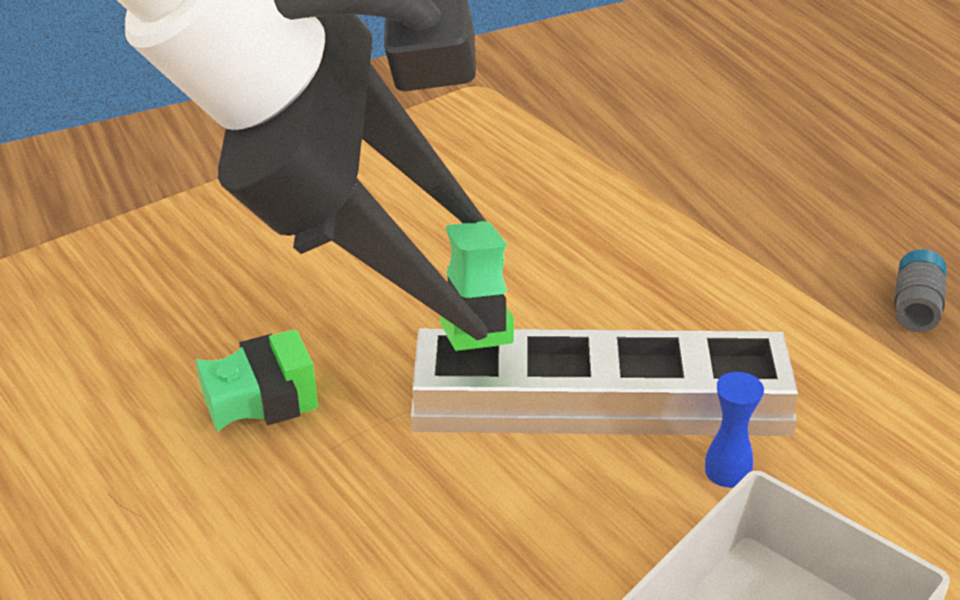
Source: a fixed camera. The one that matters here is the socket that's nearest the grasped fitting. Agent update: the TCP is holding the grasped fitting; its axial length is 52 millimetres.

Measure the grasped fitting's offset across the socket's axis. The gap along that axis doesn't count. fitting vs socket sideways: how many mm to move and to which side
4.6 mm, left

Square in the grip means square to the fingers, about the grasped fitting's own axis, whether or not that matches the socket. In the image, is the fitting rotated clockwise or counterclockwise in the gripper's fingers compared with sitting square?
counterclockwise

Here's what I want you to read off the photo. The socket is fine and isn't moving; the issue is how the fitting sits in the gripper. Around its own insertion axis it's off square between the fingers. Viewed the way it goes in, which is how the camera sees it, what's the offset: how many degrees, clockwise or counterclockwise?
17 degrees counterclockwise

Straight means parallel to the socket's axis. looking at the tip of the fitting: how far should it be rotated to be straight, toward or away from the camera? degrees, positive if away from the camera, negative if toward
+15°

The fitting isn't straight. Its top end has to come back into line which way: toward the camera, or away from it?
toward

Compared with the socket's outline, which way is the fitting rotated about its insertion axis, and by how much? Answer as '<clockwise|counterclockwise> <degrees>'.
counterclockwise 16

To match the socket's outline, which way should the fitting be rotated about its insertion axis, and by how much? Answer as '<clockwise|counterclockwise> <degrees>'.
clockwise 16

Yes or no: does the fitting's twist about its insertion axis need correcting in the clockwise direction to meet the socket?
Yes
